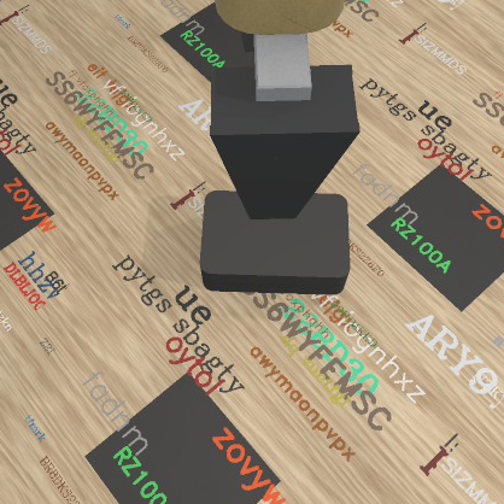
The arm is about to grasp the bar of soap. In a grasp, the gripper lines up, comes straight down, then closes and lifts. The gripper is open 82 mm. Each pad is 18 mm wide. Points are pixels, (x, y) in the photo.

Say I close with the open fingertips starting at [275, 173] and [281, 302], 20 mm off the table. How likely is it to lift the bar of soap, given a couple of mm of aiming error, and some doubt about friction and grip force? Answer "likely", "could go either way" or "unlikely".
likely
